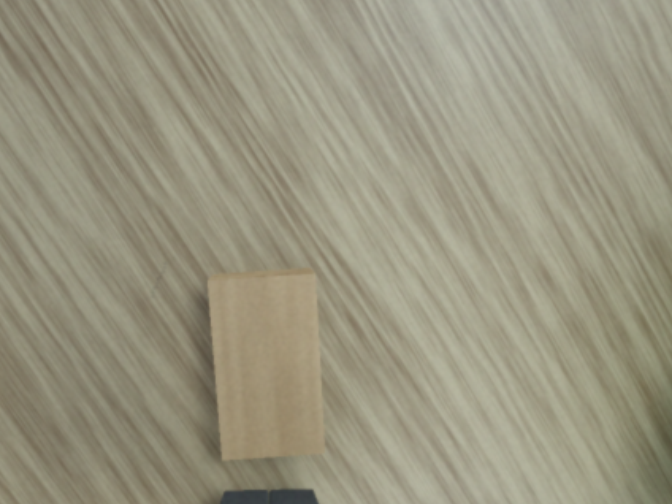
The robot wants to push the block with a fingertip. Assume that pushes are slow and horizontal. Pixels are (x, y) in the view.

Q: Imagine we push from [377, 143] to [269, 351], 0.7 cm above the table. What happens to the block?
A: It slides along with almost no turn.
